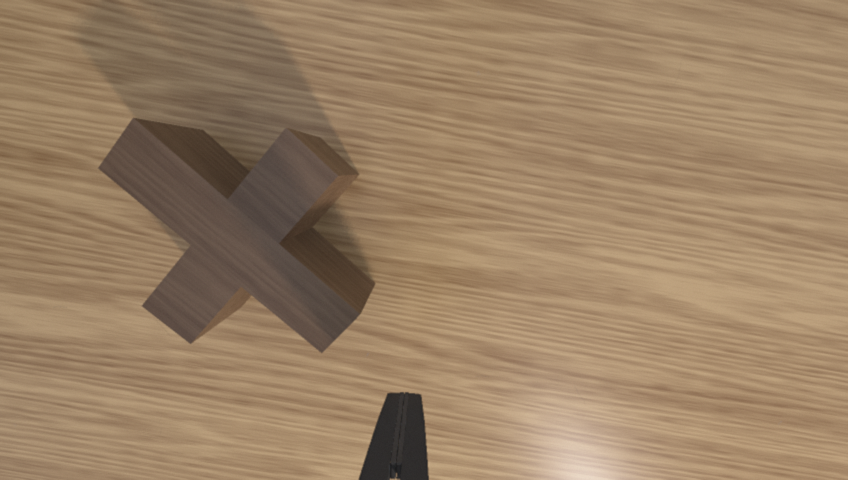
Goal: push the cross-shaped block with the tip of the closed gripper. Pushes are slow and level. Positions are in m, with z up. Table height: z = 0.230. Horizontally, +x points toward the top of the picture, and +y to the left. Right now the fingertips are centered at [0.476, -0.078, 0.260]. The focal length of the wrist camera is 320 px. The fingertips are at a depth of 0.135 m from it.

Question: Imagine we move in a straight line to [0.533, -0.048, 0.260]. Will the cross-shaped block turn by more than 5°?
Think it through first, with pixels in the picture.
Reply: The push goes from [404, 398] to [324, 270].
In the picture, it goes mostly up.
The center of mass is at [259, 235]. Projected to the push's height, it's at [241, 241].
The push's line passes right of the center of mass.
Pushing up, right of the center of mass, turns it counterclockwise.
Answer: Yes

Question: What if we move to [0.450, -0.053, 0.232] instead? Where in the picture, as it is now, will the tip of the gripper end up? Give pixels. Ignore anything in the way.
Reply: [362, 403]

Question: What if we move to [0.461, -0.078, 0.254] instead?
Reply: [406, 417]
